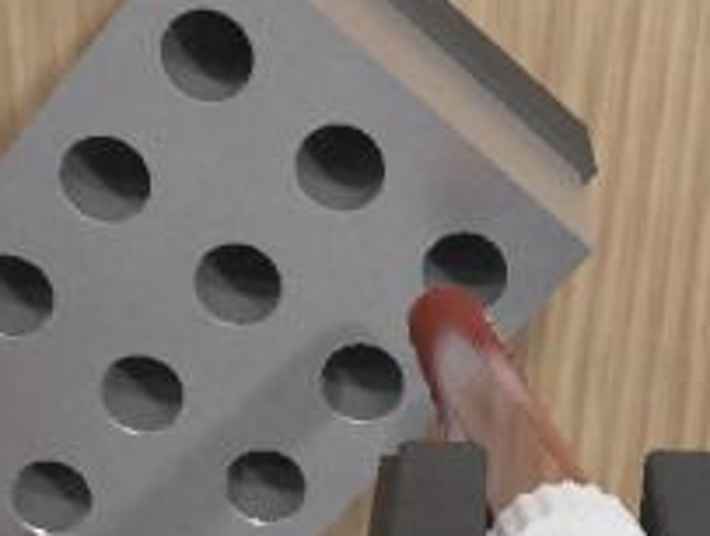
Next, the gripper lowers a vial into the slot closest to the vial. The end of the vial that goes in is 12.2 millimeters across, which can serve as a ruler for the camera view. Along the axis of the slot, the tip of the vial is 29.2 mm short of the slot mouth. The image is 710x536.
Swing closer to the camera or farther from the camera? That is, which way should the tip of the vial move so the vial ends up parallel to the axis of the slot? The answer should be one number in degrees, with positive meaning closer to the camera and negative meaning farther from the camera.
9.2

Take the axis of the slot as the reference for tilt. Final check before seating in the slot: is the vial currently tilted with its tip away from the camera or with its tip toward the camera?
It is tilted with its tip 9.2° away from the camera.

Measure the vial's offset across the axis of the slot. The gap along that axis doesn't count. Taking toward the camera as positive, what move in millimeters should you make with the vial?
-2.1 mm

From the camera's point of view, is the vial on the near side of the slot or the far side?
The near side.

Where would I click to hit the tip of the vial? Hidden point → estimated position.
[445, 323]

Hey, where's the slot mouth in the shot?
[464, 274]

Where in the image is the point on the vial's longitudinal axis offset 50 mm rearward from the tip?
[489, 413]

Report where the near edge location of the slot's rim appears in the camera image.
[467, 232]

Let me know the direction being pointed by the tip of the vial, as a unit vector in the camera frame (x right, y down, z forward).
[-0.18, -0.27, 0.95]

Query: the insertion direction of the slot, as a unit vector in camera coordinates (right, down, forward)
[-0.04, -0.42, 0.91]

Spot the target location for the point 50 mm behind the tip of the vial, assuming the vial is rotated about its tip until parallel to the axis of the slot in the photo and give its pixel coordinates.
[433, 472]

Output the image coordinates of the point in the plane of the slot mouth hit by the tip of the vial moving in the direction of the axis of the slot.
[450, 261]
